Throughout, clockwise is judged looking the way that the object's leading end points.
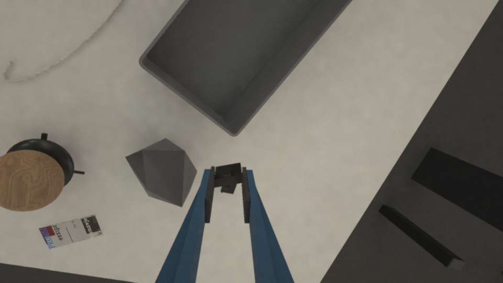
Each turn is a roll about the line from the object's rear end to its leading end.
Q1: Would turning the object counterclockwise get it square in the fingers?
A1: no
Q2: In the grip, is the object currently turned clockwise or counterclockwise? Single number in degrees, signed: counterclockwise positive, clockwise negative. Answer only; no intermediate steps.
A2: 12.0
